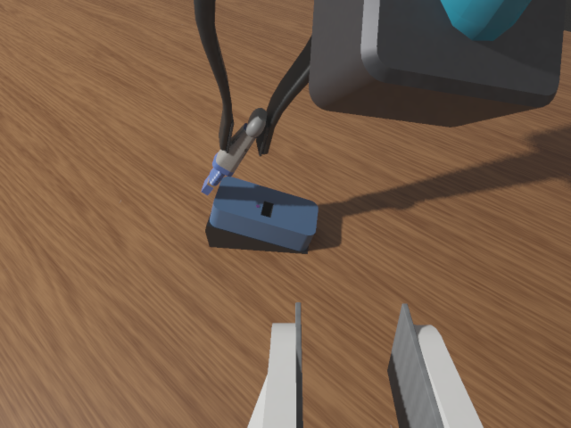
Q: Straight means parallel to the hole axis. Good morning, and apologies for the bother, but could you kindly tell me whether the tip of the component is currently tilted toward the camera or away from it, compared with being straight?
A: Toward
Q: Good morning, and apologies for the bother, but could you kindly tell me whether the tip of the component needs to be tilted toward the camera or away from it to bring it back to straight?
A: Away
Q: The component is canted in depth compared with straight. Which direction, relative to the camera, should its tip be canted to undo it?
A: Away from the camera
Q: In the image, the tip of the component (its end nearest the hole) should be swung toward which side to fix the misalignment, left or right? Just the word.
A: right
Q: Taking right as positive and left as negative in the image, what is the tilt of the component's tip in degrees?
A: -20°
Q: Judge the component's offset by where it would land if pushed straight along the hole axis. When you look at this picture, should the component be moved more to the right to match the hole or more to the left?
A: right
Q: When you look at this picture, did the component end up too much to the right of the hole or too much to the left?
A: left
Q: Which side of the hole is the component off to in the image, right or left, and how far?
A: Left, 37 mm
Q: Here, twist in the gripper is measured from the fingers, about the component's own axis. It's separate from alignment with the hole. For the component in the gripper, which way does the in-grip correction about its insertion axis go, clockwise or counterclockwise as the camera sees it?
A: counterclockwise
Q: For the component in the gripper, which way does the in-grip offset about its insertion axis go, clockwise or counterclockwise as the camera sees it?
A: clockwise
